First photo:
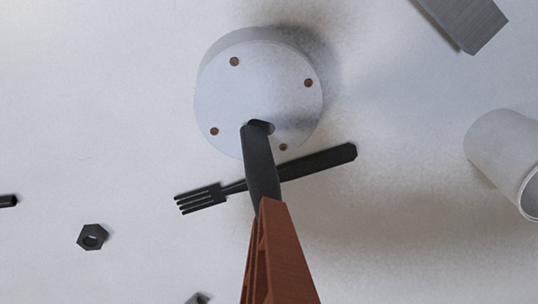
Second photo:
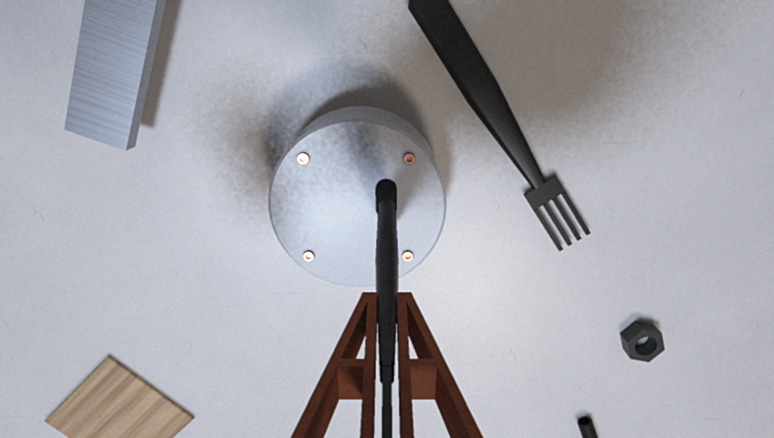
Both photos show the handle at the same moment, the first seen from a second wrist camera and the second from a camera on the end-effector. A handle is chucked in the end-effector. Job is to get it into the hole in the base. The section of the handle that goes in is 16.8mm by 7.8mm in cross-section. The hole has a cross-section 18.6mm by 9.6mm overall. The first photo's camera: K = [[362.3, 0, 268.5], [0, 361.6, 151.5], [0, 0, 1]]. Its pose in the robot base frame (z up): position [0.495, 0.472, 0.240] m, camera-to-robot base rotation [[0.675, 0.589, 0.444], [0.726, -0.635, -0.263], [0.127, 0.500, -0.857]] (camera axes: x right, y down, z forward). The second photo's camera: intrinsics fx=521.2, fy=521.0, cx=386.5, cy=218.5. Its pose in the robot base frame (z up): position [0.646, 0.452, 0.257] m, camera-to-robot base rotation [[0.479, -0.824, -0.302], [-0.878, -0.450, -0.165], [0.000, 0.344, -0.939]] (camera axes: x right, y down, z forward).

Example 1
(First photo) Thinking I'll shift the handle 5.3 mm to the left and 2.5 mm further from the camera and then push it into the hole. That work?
Not yet. That move goes the wrong way. Shift the handle 5.3 mm to the right and 2.5 mm further from the camera. Then push it straight in.
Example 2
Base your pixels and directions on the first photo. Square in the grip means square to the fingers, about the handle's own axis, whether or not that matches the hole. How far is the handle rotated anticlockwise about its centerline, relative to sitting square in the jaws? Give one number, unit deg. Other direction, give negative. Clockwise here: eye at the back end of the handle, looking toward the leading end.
0
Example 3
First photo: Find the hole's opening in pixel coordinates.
[260, 127]
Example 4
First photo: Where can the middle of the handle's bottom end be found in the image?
[252, 129]
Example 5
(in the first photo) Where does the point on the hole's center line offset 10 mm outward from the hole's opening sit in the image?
[262, 134]
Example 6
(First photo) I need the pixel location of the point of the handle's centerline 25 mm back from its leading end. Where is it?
[256, 149]
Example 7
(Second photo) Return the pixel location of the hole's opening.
[386, 198]
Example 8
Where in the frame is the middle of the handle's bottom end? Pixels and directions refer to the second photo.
[386, 215]
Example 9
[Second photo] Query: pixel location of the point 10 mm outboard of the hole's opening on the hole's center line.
[386, 206]
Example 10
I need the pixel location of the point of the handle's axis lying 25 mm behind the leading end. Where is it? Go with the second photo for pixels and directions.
[386, 236]
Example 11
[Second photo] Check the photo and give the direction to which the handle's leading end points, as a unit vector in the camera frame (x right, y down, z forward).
[0.00, -0.34, 0.94]
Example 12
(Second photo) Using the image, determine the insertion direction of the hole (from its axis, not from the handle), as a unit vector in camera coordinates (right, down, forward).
[0.00, -0.34, 0.94]
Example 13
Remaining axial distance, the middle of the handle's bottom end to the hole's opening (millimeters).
5.5 mm
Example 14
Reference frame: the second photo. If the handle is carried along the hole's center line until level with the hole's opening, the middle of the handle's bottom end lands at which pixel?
[386, 211]
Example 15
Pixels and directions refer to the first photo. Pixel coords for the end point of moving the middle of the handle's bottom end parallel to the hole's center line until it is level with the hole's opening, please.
[251, 125]
